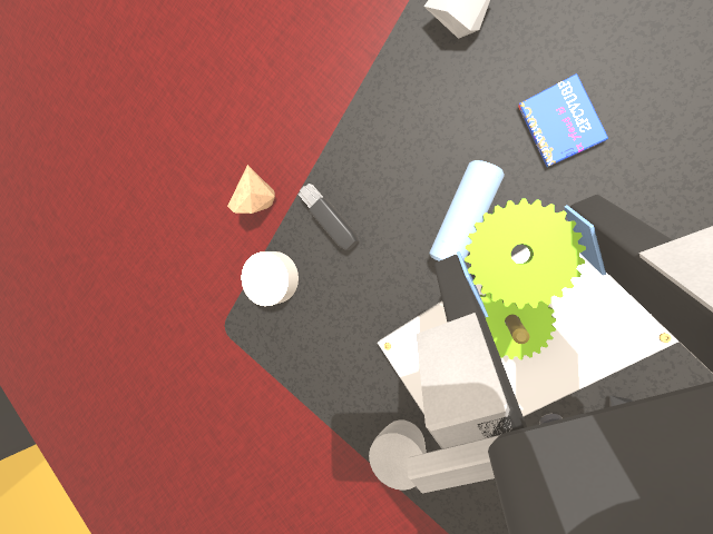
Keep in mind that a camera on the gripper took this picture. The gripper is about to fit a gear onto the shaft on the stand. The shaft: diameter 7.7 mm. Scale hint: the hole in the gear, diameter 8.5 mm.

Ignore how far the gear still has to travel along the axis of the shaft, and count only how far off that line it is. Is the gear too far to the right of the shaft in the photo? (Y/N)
N

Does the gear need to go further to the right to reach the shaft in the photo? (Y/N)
Y

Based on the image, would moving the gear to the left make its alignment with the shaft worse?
Yes

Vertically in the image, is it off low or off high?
High
